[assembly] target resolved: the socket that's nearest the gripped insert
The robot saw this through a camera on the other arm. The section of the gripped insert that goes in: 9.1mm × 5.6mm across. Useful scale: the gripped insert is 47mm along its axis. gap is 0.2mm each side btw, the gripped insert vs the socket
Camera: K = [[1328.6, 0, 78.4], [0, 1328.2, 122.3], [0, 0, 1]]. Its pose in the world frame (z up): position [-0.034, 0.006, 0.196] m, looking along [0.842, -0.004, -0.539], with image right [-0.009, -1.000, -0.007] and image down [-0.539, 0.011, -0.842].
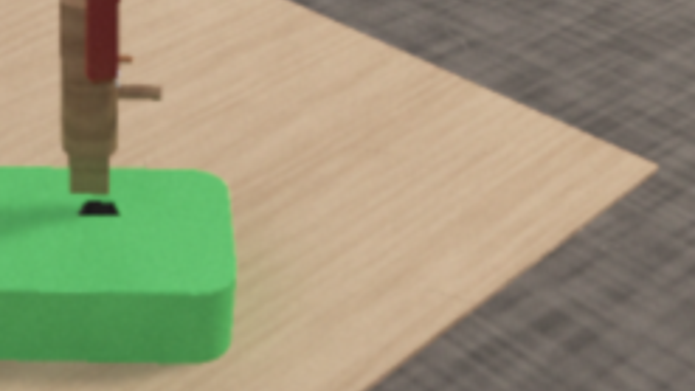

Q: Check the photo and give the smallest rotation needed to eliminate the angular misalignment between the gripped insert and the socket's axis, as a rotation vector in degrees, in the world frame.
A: [0, 0, 0]
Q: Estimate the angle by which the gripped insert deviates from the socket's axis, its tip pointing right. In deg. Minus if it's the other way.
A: 0
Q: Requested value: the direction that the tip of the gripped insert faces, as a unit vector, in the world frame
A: [0.00, 0.00, -1.00]
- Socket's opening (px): x=98, y=208
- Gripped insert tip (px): x=89, y=187
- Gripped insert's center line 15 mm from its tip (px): x=89, y=130
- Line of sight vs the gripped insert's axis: 55°
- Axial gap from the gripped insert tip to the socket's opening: 5.4 mm
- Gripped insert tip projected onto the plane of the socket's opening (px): x=89, y=207
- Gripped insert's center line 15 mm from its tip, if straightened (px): x=89, y=130
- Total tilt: 0°
